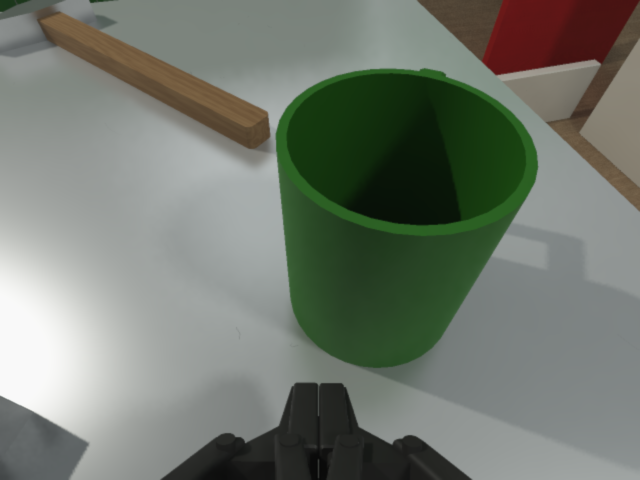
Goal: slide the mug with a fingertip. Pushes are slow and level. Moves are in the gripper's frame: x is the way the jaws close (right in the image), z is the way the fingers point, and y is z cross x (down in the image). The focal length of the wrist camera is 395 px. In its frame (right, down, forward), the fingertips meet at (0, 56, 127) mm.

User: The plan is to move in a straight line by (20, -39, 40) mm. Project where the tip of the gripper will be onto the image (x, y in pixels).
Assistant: (368, 270)

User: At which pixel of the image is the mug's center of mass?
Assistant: (384, 229)

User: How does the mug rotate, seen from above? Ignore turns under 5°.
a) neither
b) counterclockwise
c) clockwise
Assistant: a

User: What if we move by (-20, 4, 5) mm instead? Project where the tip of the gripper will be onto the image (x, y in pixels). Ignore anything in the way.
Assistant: (257, 417)

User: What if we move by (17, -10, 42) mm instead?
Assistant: (358, 336)

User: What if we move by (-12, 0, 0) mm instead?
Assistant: (279, 413)
